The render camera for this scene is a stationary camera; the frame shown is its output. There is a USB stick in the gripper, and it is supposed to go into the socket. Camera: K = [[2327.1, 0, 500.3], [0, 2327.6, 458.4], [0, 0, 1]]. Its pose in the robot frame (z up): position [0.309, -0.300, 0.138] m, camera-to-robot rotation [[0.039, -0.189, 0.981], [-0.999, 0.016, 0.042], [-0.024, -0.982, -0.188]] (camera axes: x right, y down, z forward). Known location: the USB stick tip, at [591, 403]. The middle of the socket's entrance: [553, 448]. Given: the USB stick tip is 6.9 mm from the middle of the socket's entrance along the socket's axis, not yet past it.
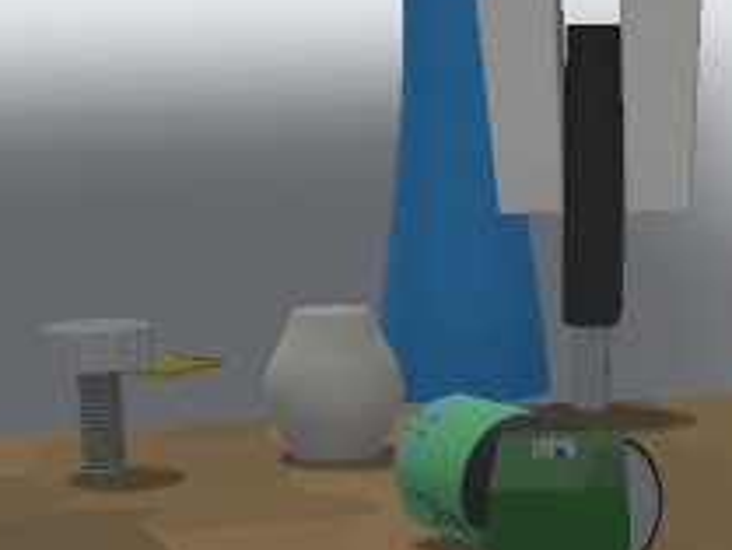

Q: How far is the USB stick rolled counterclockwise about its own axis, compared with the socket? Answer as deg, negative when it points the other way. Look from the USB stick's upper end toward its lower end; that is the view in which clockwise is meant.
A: -4

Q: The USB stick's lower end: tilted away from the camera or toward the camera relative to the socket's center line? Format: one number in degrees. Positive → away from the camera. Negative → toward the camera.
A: 0

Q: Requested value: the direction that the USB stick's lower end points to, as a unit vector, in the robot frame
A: [0.00, 0.03, -1.00]

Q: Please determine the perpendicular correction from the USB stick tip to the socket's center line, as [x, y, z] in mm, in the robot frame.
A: [2.7, 5.6, 0.0]

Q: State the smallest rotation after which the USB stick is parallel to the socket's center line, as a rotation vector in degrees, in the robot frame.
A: [-2, 0, 0]

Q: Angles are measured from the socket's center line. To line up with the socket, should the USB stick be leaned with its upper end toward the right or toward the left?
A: Its upper end should be leaned toward the left.

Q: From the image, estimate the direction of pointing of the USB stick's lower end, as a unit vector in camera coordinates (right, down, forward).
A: [-0.01, 0.98, 0.19]

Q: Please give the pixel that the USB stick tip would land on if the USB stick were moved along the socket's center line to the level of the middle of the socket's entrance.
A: [592, 451]

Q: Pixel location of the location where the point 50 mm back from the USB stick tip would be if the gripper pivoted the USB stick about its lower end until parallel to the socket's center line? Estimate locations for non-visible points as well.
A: [585, 45]

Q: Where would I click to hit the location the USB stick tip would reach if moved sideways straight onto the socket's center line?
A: [552, 401]

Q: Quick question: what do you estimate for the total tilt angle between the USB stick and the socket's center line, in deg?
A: 2 degrees
